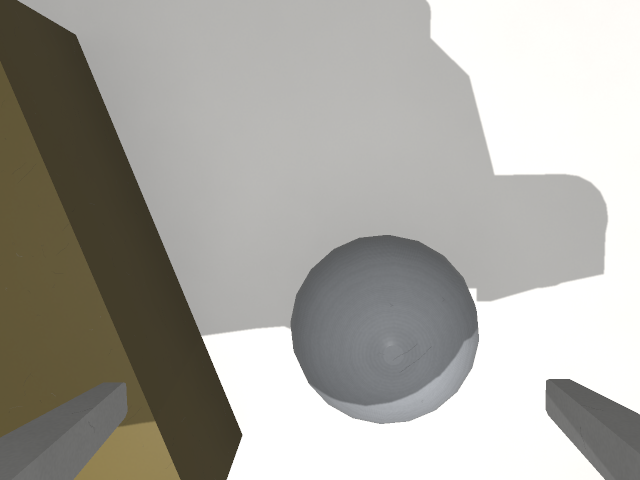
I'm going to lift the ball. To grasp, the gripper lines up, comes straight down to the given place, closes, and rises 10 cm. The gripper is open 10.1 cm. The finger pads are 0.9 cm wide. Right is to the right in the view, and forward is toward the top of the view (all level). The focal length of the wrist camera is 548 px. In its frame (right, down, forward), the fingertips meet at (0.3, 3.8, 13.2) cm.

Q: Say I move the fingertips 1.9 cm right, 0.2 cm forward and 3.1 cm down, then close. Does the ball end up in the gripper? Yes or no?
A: No
